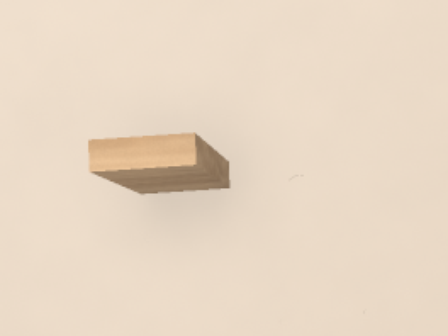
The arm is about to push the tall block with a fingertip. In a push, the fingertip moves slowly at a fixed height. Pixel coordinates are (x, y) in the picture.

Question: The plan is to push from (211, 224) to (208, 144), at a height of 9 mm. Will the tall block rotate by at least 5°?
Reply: Yes
